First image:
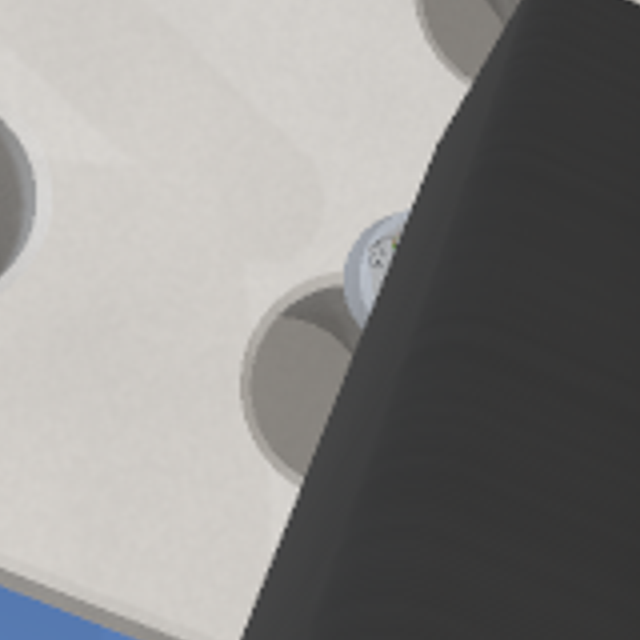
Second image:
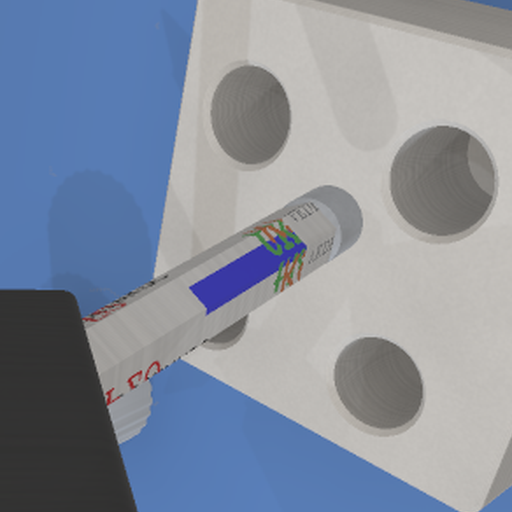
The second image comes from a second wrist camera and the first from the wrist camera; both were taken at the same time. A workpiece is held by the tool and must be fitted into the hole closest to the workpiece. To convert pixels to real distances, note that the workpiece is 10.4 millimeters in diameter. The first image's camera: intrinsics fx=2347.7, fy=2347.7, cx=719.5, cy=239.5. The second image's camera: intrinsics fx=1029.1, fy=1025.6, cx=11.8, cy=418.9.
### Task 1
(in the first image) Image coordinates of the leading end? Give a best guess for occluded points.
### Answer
(409, 281)
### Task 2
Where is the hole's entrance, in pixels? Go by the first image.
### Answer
(356, 385)
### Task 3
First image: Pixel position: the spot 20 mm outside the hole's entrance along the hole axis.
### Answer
(427, 365)
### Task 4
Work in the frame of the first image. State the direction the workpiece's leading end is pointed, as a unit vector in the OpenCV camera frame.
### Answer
[-0.33, 0.06, 0.94]
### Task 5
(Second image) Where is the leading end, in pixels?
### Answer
(333, 217)
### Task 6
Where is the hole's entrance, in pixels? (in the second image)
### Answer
(436, 183)
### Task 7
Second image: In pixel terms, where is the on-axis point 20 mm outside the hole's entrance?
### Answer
(366, 210)
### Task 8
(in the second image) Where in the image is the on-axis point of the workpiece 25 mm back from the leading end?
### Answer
(243, 271)
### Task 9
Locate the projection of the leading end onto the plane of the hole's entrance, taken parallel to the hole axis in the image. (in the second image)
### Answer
(398, 192)
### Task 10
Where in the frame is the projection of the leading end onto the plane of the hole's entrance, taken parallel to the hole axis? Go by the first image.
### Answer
(344, 308)
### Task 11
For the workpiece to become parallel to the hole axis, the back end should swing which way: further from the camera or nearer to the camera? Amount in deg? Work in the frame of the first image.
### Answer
Further, 6°
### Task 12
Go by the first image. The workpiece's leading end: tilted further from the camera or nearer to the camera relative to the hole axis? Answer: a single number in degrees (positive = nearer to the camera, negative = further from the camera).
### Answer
-6
